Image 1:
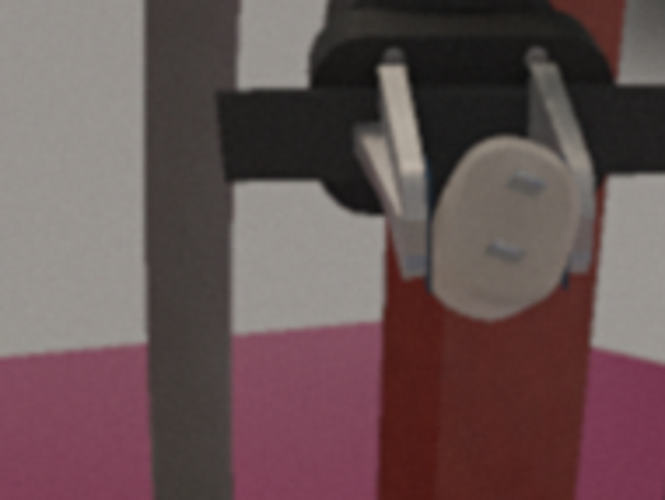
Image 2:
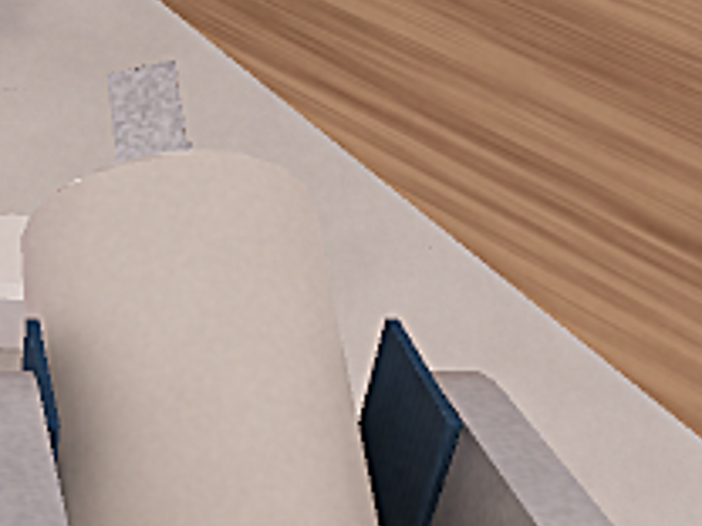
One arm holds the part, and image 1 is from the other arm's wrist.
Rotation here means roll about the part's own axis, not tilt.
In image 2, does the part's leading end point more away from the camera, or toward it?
Away
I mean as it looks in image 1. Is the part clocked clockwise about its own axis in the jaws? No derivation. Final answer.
Yes
